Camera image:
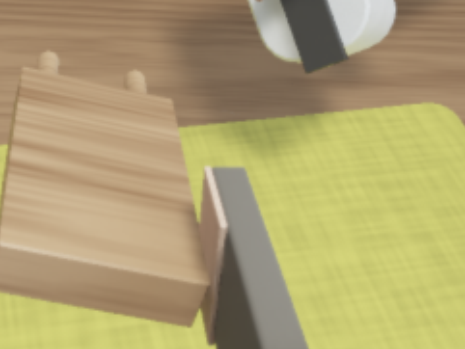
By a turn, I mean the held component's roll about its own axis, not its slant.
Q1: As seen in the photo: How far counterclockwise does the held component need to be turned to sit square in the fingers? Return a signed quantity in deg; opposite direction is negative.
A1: 14

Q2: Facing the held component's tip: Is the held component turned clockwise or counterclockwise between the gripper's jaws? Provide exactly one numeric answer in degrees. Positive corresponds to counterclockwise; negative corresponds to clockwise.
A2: 14
